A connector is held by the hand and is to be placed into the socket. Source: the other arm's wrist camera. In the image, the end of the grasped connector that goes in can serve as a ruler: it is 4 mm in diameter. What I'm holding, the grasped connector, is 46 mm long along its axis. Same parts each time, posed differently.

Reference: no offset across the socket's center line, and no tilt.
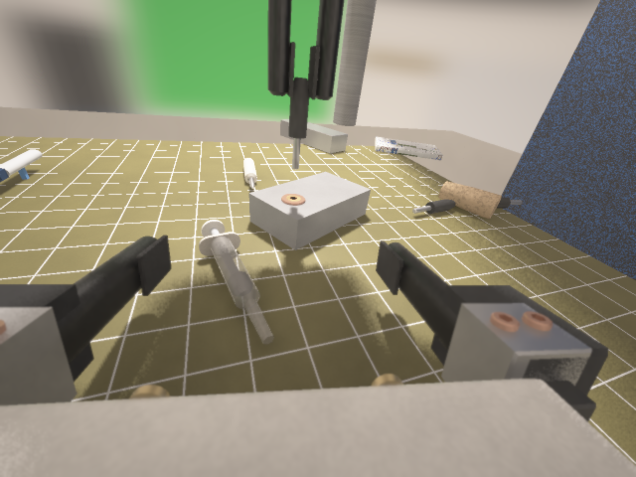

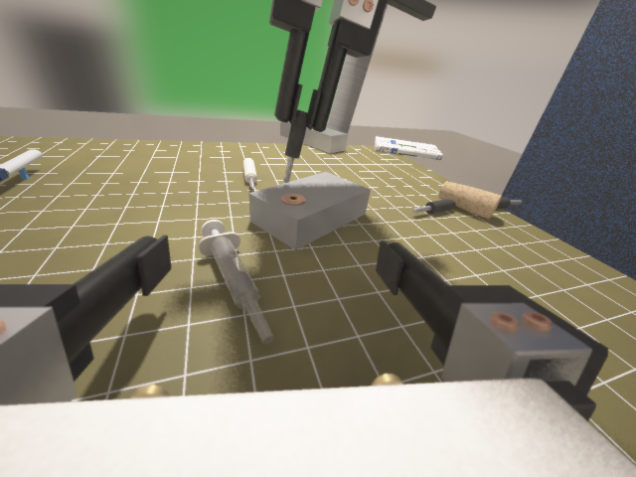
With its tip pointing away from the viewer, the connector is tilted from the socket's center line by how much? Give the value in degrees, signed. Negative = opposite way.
-4
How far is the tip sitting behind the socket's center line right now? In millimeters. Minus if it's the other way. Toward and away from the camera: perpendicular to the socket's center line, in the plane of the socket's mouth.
23.2
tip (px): [286, 182]
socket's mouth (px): [293, 198]

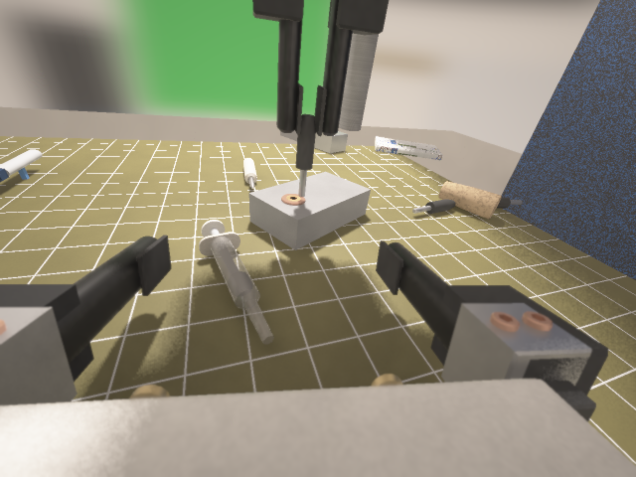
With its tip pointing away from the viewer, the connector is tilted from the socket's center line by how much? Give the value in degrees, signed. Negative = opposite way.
0
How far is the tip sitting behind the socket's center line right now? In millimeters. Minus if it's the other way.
-1.8
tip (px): [301, 196]
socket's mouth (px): [293, 198]

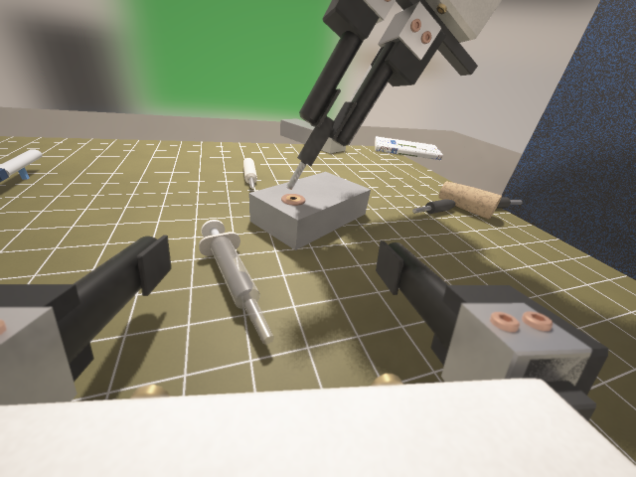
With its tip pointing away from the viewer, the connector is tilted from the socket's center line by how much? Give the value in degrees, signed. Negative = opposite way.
-13
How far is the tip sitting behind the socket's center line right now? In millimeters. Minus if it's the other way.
-0.3
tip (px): [288, 188]
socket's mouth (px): [293, 198]

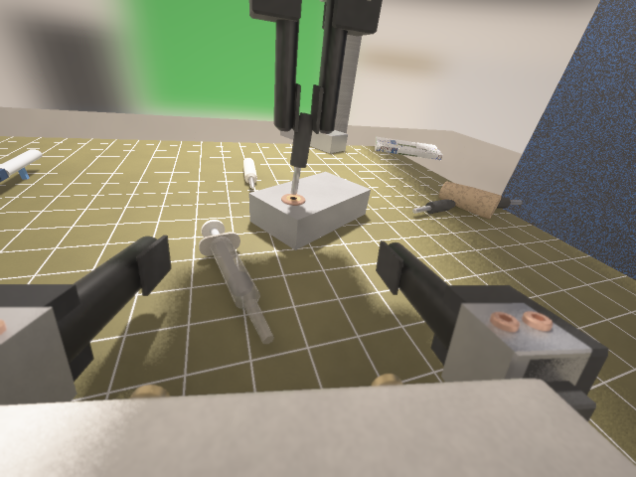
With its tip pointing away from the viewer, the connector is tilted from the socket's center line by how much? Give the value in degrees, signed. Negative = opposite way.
-2
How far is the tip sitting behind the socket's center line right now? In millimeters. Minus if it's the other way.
0.0
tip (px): [293, 194]
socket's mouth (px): [293, 198]

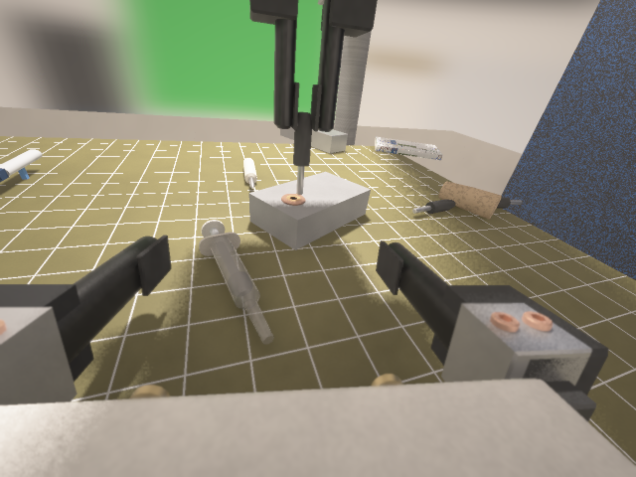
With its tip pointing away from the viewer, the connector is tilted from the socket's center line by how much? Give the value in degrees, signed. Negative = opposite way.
-5
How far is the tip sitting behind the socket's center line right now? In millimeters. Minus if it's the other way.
-0.3
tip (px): [299, 194]
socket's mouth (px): [293, 198]

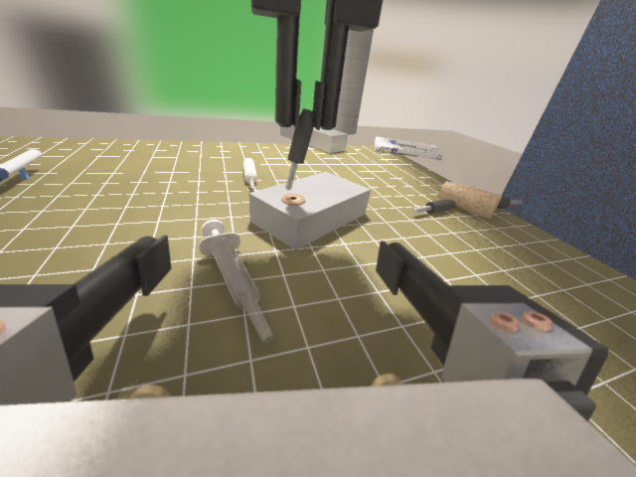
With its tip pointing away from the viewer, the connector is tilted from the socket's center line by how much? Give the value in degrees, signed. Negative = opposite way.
-1
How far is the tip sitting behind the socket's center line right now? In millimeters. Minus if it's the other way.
1.5
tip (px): [288, 189]
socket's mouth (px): [293, 198]

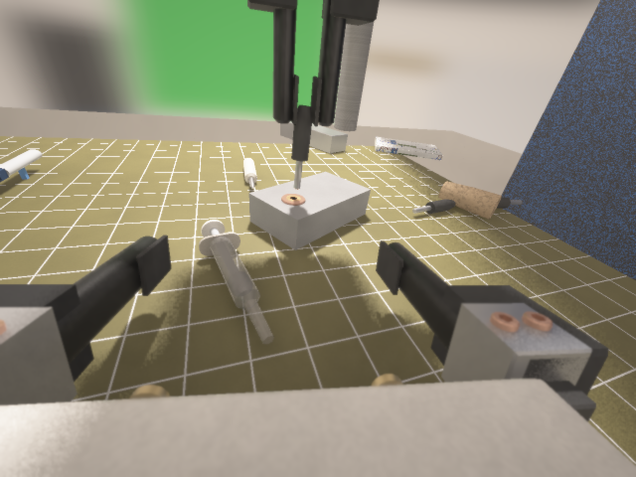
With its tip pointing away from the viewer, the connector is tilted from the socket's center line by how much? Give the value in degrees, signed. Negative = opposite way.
-2
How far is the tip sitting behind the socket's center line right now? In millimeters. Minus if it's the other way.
0.6
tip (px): [296, 188]
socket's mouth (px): [293, 198]
